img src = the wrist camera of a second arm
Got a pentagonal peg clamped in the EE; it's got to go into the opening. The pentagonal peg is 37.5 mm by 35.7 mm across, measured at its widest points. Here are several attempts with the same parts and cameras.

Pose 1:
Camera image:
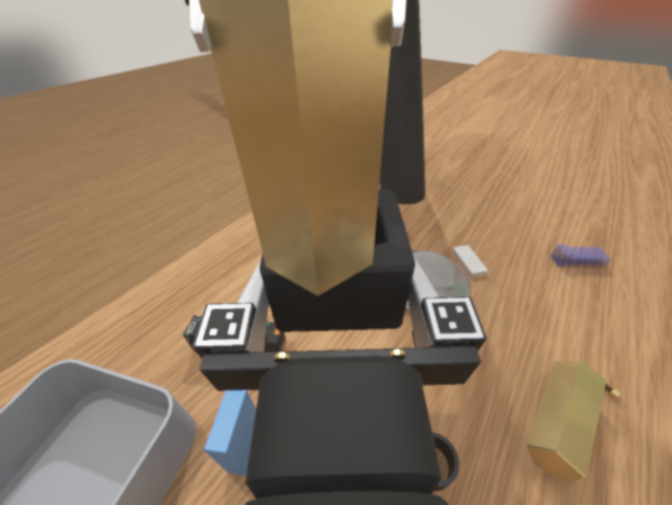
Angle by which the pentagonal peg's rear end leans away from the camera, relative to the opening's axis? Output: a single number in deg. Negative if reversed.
0
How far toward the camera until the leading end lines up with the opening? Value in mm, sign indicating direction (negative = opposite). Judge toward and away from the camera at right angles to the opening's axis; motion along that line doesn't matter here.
-21.2
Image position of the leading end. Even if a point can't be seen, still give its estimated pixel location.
(319, 255)
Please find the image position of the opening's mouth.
(344, 223)
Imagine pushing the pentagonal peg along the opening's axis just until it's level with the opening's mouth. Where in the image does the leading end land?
(320, 259)

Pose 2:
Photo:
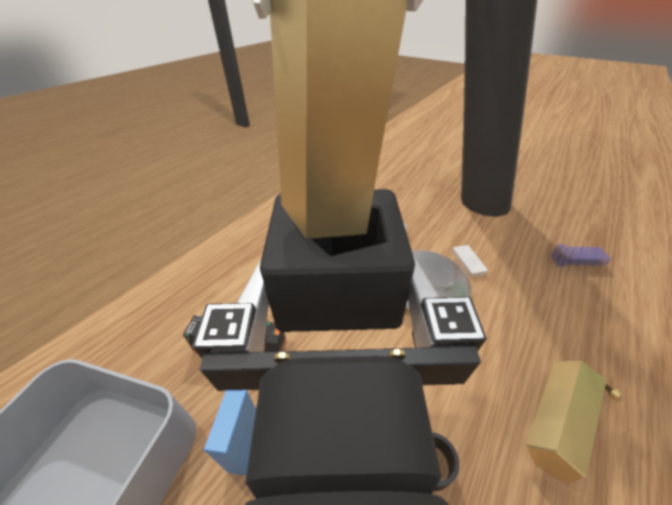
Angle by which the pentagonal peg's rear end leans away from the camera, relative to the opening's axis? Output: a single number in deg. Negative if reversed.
0
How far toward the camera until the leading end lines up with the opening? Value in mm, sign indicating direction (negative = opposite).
0.4
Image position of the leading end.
(328, 213)
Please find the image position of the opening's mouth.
(344, 223)
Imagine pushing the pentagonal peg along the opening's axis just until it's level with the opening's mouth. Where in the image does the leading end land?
(329, 223)

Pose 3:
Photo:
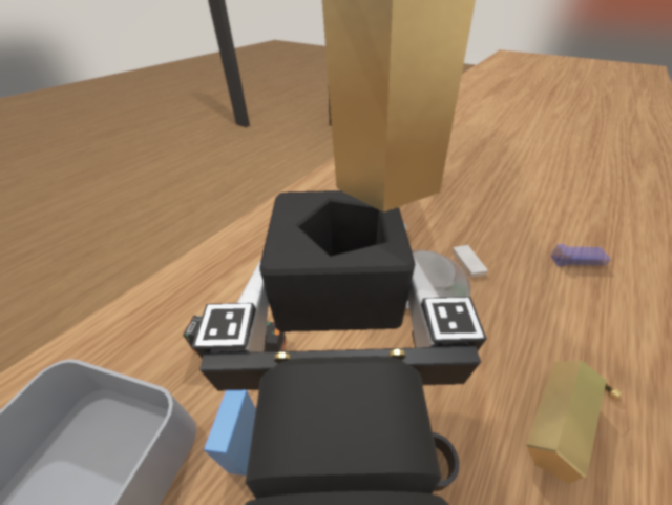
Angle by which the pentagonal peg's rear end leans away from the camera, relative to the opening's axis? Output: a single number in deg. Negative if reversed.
0
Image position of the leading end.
(387, 184)
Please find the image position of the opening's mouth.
(344, 223)
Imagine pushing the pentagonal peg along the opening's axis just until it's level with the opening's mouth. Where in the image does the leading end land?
(383, 223)

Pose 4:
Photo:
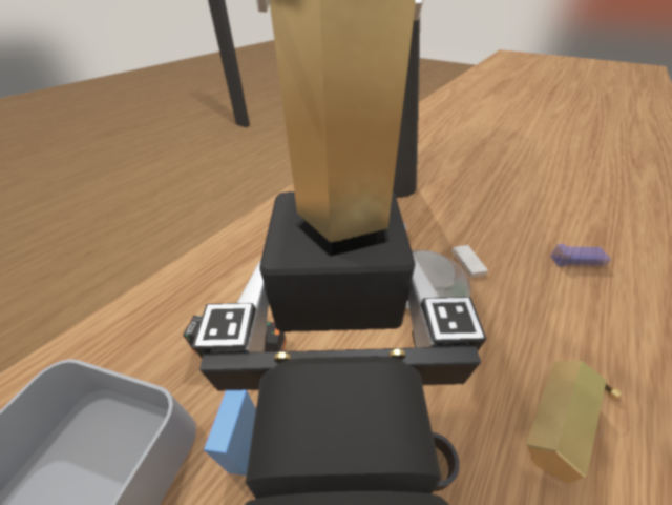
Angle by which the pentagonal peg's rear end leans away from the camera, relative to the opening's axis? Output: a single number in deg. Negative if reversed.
0
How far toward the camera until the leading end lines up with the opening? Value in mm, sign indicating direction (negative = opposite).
0.0
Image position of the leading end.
(345, 213)
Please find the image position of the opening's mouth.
(344, 223)
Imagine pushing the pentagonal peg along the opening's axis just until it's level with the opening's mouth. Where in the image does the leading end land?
(345, 223)

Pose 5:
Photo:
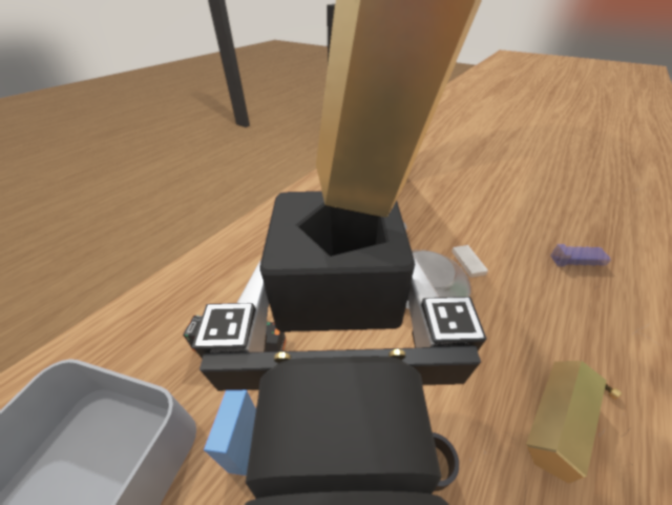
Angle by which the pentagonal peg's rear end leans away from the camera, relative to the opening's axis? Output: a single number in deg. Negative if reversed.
-8
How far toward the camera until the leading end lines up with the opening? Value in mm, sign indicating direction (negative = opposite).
4.5
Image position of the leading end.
(358, 186)
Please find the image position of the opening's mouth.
(344, 223)
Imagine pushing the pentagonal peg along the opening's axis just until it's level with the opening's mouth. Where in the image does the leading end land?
(357, 217)

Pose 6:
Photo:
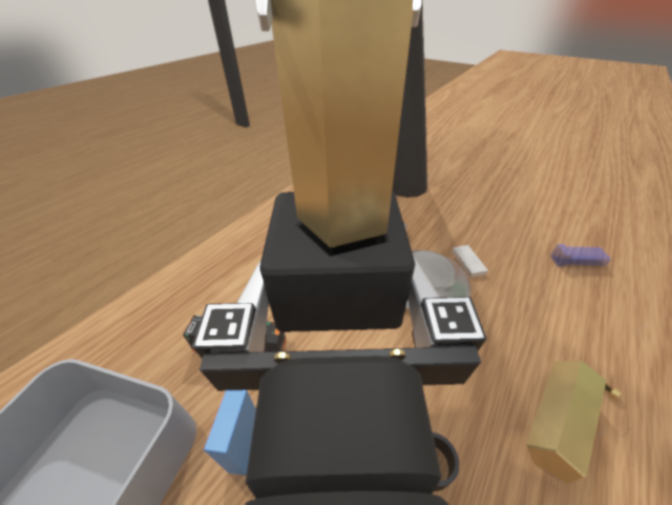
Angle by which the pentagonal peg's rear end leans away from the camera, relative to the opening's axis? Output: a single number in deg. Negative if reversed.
0
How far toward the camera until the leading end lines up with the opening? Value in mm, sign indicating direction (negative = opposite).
0.0
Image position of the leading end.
(344, 218)
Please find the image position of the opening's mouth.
(344, 223)
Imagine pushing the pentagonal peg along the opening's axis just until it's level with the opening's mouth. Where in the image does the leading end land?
(344, 223)
